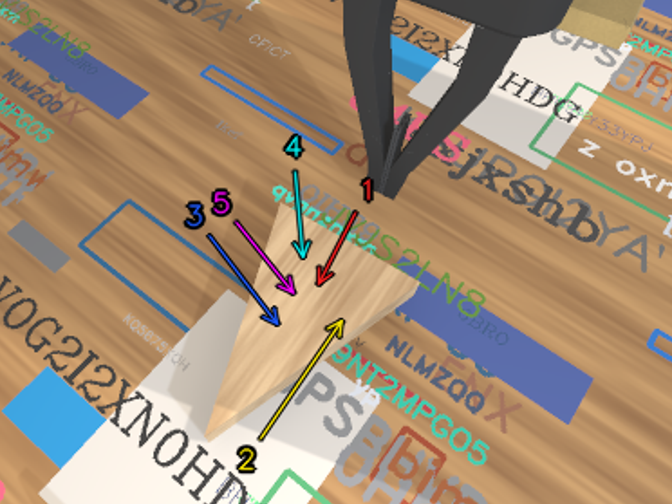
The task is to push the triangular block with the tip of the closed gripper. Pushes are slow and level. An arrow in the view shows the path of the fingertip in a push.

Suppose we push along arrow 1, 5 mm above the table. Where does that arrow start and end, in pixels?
From (355, 212) to (318, 283)

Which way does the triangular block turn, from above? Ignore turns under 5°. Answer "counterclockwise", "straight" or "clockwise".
straight
